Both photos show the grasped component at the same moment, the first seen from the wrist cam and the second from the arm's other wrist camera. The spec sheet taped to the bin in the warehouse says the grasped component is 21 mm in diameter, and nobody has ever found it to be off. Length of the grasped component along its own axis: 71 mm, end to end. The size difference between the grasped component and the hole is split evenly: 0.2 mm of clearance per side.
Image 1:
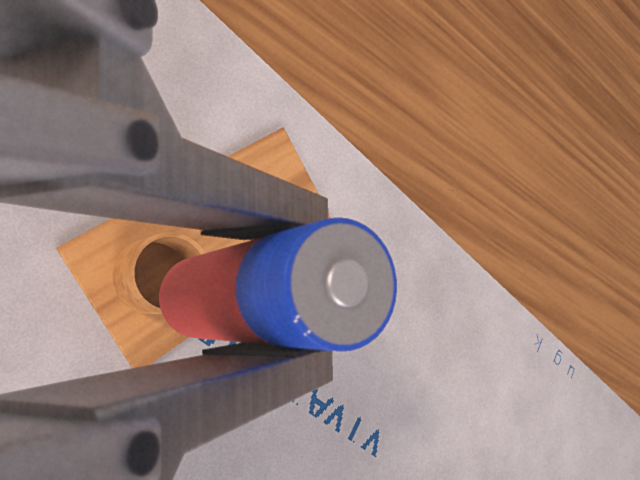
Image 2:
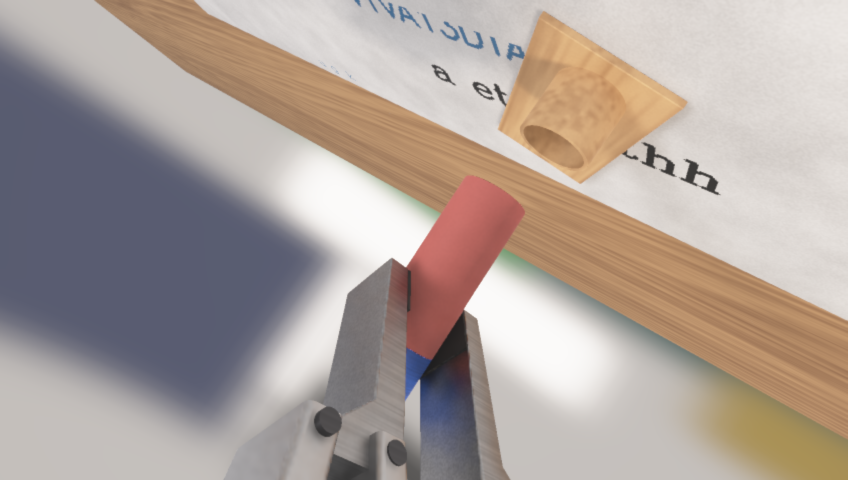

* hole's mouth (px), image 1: (171, 273)
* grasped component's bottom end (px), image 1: (199, 297)
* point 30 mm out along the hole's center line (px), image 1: (209, 267)
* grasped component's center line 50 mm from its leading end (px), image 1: (286, 288)
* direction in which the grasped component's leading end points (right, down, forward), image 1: [-0.50, 0.11, 0.86]
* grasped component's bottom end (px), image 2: (495, 194)
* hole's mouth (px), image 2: (552, 147)
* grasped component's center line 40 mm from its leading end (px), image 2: (422, 307)
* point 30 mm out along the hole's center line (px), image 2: (498, 226)
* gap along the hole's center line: 23.4 mm
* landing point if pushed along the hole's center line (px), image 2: (538, 132)
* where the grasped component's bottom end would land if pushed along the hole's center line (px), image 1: (170, 298)
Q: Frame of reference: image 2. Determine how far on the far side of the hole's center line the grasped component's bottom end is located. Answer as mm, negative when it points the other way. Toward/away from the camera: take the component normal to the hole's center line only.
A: -4.1
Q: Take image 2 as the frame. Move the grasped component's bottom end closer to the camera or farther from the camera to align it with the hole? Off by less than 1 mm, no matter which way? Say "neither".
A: farther
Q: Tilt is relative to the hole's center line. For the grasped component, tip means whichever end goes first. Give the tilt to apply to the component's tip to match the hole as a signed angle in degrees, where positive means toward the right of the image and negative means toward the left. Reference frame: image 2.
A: +2°
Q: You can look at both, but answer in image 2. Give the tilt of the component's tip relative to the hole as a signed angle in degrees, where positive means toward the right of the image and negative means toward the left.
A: -2°
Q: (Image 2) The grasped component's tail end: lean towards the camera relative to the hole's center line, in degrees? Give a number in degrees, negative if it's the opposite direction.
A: 1
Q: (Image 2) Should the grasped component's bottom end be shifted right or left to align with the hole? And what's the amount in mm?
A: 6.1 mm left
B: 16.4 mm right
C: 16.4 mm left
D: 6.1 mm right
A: D
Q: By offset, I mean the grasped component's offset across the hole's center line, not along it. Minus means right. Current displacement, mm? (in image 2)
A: 6.1 mm
